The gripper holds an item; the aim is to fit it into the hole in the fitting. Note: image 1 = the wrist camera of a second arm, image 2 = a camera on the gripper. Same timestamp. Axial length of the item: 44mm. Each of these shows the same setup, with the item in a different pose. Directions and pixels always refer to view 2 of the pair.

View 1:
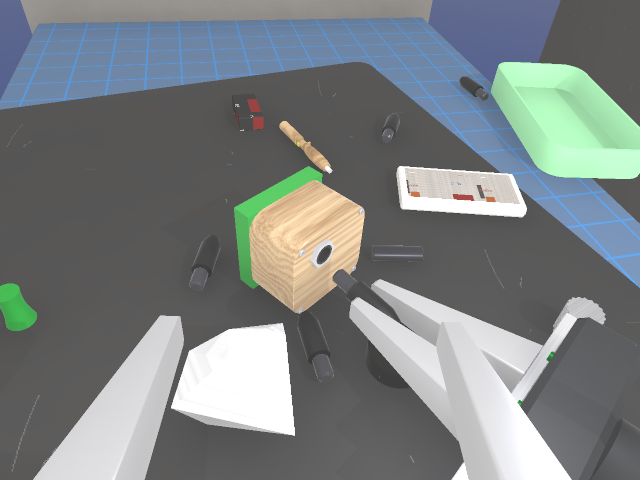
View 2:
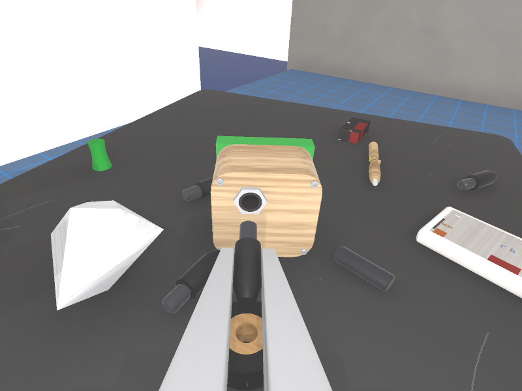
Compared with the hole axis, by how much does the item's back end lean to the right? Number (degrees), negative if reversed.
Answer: -1

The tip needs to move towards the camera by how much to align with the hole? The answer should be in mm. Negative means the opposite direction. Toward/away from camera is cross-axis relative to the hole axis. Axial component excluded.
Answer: 7.0
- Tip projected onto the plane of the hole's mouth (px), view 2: [248, 212]
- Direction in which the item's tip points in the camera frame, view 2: [-0.01, -0.70, 0.71]

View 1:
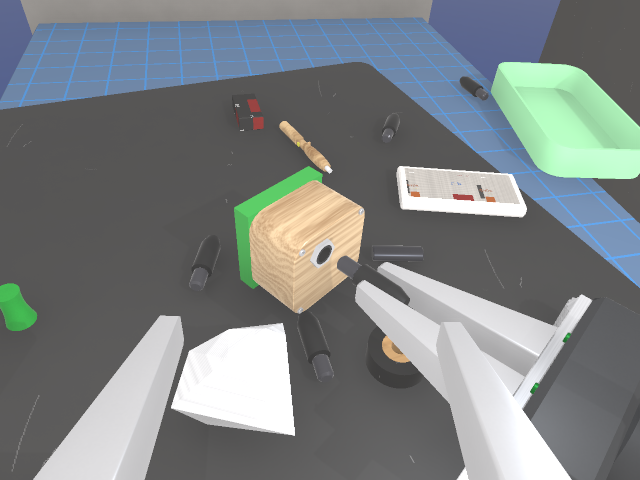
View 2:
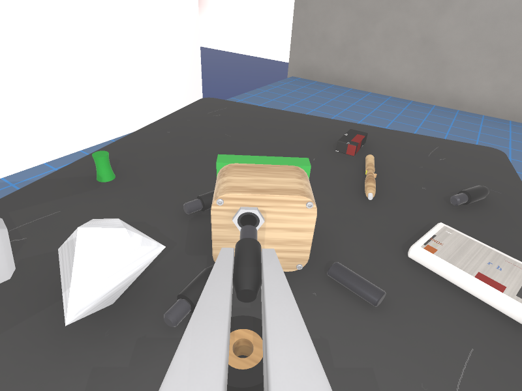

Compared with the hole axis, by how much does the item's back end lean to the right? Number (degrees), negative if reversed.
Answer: 0

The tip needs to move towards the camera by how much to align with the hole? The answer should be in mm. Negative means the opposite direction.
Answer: -3.1
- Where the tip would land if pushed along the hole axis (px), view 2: [249, 216]
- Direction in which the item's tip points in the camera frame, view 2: [-0.01, -0.55, 0.83]

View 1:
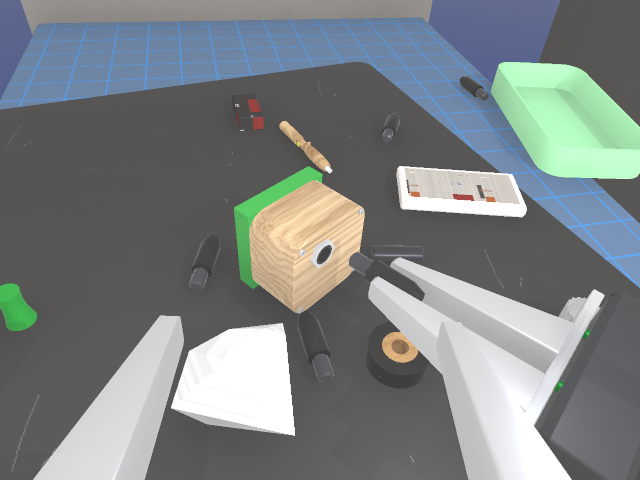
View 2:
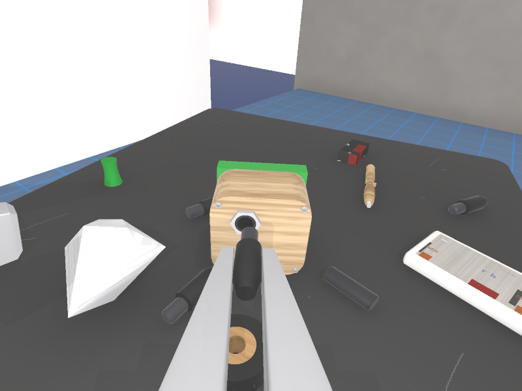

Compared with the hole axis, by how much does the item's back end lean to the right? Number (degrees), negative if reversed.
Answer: 0

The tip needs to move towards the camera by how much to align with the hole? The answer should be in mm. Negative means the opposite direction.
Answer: -7.6
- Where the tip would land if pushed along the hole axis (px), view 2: [251, 213]
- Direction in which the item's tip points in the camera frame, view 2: [0.00, -0.49, 0.87]

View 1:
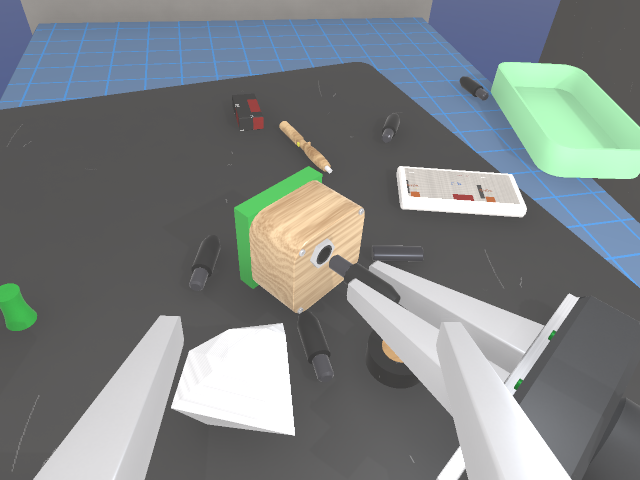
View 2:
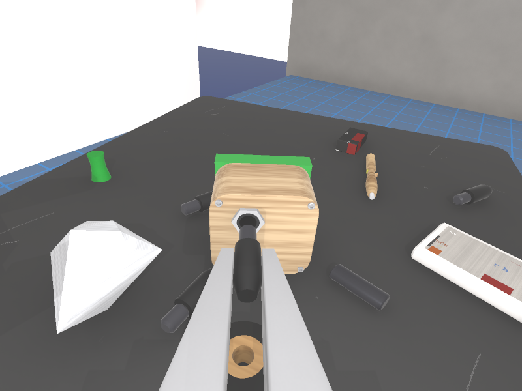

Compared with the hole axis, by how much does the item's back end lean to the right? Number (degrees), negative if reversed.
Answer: 0

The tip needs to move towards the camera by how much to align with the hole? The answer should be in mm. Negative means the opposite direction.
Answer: 0.0
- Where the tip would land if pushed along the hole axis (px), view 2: [248, 222]
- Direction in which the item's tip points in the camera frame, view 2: [-0.03, -0.55, 0.83]

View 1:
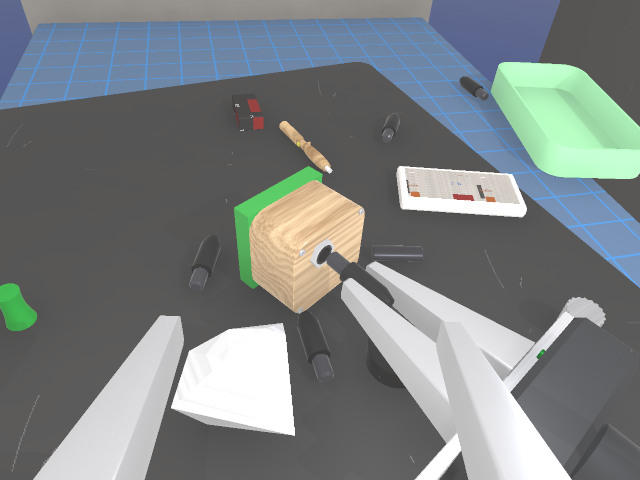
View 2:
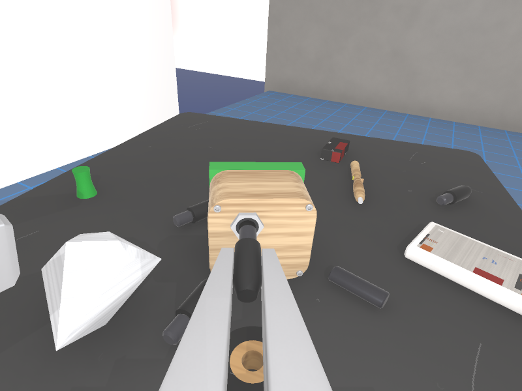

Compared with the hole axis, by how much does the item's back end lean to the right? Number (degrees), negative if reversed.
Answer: -5

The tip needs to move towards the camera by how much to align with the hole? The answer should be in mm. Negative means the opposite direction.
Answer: -1.7
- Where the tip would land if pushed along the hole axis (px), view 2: [247, 224]
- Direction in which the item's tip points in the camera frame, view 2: [-0.03, -0.55, 0.83]
